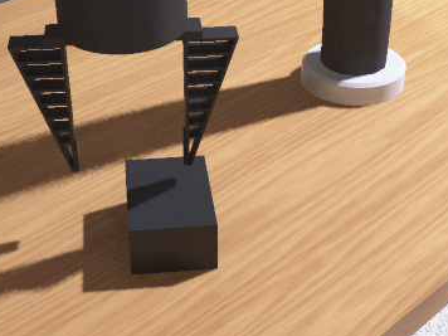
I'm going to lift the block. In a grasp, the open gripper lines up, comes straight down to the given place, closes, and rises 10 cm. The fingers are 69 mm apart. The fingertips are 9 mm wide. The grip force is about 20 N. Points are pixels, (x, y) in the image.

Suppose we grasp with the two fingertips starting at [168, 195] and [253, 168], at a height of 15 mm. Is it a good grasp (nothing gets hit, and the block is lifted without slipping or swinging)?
No
